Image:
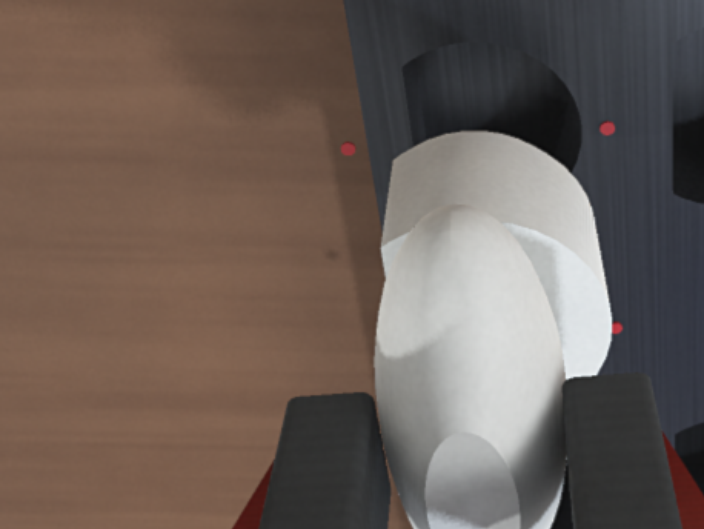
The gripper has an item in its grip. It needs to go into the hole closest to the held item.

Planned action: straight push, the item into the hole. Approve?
Yes. It's lined up and straight, so push it straight in.
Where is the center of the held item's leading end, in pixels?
(474, 218)
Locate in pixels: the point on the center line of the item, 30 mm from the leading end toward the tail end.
(473, 419)
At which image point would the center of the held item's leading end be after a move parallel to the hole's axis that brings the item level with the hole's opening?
(474, 137)
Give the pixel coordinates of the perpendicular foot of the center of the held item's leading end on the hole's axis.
(474, 218)
